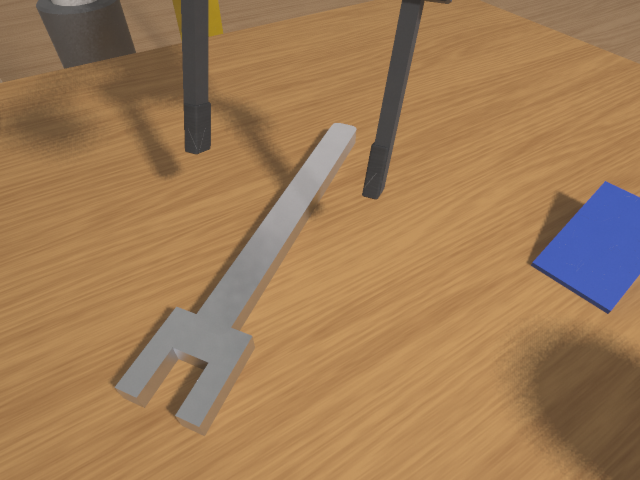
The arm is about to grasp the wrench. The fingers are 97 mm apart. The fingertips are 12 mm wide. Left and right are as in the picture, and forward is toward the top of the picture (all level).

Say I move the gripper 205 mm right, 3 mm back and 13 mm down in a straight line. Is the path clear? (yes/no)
yes
